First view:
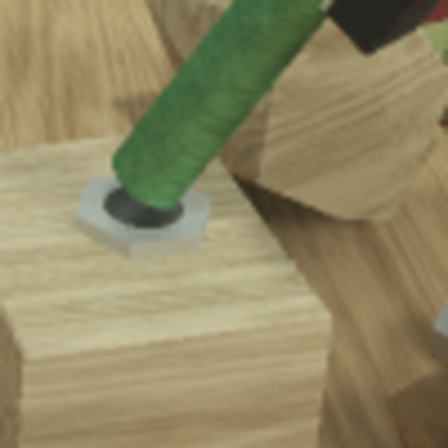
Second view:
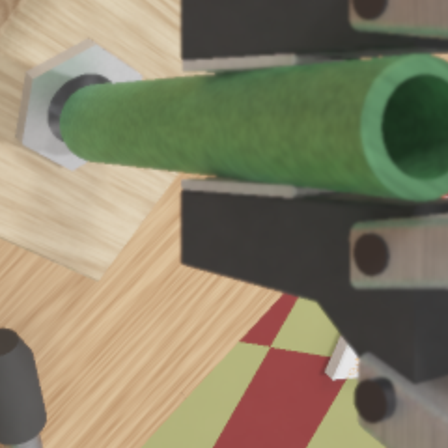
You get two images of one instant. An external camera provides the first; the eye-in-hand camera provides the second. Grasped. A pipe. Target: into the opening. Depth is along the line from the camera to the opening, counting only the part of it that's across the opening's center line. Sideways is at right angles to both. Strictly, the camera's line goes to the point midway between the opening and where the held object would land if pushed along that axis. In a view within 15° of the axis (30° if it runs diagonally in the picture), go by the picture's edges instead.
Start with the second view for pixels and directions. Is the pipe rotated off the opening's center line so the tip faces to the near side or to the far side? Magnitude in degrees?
25° to the far side
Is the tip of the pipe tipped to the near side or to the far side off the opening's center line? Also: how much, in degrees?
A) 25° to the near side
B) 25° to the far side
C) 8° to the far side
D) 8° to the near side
B
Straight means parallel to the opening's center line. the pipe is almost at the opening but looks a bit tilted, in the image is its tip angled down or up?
its tip is angled down.
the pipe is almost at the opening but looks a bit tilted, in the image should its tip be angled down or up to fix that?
its tip should be angled up.
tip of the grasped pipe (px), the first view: (146, 177)
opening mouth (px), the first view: (143, 206)
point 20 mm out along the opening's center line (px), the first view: (152, 106)
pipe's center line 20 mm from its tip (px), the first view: (207, 100)
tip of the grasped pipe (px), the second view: (98, 123)
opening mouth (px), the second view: (83, 109)
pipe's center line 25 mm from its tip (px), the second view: (147, 124)
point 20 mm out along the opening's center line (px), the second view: (136, 160)
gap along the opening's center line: 5.9 mm
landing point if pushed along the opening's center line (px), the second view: (83, 109)
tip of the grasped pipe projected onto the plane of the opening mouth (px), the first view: (143, 206)
